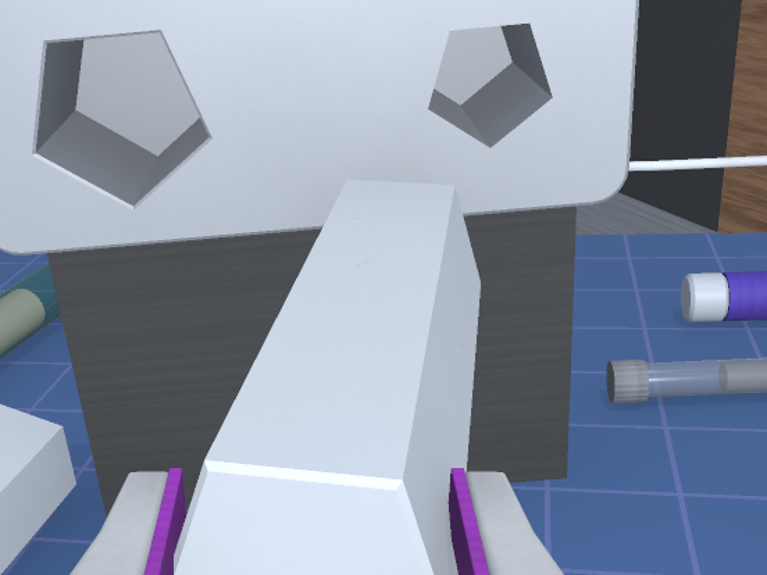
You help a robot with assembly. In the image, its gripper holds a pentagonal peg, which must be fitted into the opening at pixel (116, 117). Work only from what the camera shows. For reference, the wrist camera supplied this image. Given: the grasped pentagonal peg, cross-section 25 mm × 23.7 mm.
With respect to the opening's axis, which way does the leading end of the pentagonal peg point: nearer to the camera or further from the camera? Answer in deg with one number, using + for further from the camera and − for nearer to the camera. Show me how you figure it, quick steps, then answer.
Leading end at (398, 250)
50 mm back along its center line: (348, 422)
If it were straight, that would be at (443, 419)
The difference has a component of 18.9 px further from the camera
At about 8.49 px/mm, that's 18.9 / 8.49 = 2.2 mm
Its back end leans asin(2.2 / 50) = 3° that way, so its leading end points nearer to the camera
Answer: -3

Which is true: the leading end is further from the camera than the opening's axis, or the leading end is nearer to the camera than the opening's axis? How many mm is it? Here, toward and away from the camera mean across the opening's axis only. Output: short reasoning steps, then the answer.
Leading end at (398, 250), opening at (116, 117)
Gap along the axis ≈ 9.0 mm
Pushed straight in, it lands at (392, 230)
Its miss has a component of 73.7 px further from the camera
Scale that way ≈ 6.42 px/mm
Offset = 73.7 / 6.42 = 11.5 mm
Answer: 11.5 mm further

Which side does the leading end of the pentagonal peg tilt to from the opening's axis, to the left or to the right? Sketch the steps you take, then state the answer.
Leading end at (398, 250)
50 mm back along its center line: (348, 422)
If it were straight, that would be at (443, 419)
The difference has a component of 91.1 px to the left
At about 9.59 px/mm, that's 91.1 / 9.59 = 9.5 mm
Its back end leans asin(9.5 / 50) = 11° that way, so its leading end points to the right
Answer: Right

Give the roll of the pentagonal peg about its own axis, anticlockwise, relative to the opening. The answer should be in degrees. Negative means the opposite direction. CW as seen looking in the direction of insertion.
-5

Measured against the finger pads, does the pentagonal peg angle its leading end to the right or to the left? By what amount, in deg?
10 degrees right
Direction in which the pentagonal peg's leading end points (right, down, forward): [0.18, -0.46, 0.87]
